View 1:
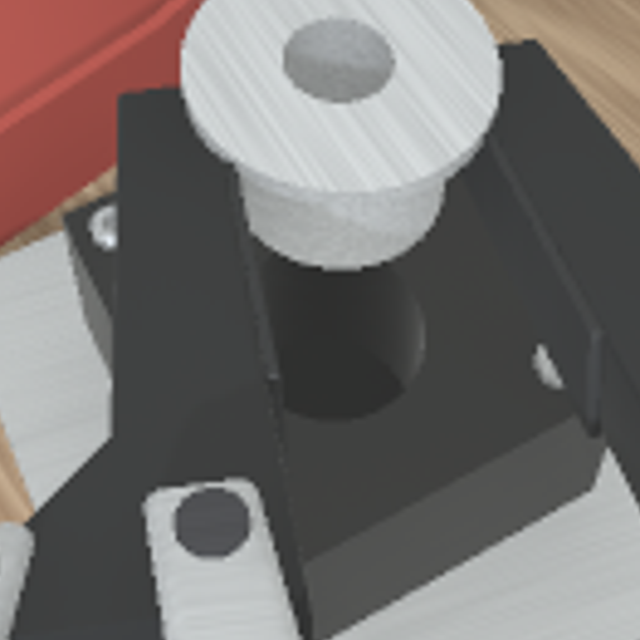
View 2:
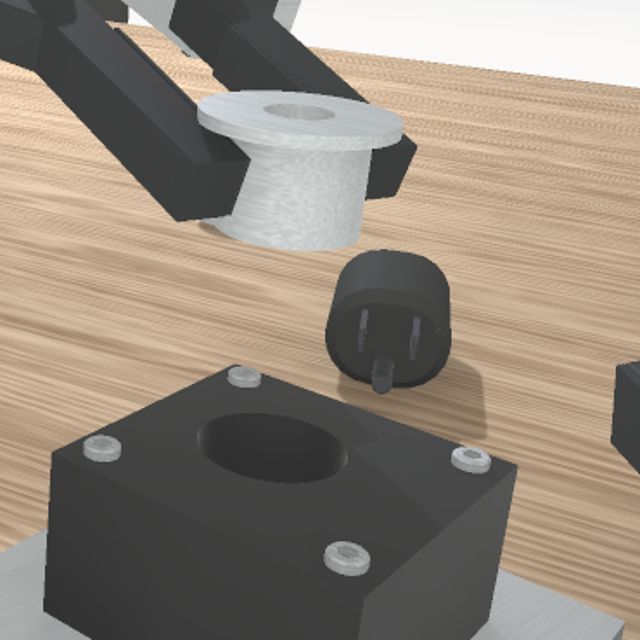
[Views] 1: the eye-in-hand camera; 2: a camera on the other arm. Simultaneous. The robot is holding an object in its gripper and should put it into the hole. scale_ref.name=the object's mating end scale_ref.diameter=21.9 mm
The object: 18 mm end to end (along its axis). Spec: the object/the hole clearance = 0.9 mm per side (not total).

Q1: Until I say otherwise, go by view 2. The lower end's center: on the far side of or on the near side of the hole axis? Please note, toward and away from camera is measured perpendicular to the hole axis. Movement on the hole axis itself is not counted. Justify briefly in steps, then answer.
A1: View 2: lower end at [285, 226], hole at [271, 446]
View 1: lower end at [334, 174], hole at [327, 326]
Let g be the gap along the axis, d the offset away from view 2's camera, and s the offset to the right in view 2
s ≈ -1.7 mm
In view 2 it looks 32.7 mm out along the axis: 0.9 g + 0.44 d = 32.7
In view 1 it looks 14.8 mm out along the axis: 0.48 g - 0.76 d + 0.43 s = 14.8
Solving: g = 35.4 mm, d = 1.9 mm
So: Far side
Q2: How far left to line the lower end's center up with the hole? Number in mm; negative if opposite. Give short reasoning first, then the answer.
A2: Lower end at [285, 226], hole at [271, 446]
Gap along the axis ≈ 35.5 mm
Pushed straight in, it lands at [261, 438]
Its miss has a component of 11.2 px left
Scale that way ≈ 6.41 px/mm
Offset = 11.2 / 6.41 = 1.7 mm
So: -1.7
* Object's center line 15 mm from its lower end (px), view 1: [337, 77]
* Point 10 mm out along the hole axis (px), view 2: [278, 388]
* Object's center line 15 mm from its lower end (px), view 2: [297, 129]
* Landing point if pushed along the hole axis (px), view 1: [331, 346]
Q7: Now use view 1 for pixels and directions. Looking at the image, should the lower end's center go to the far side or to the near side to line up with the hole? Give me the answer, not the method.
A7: Far side
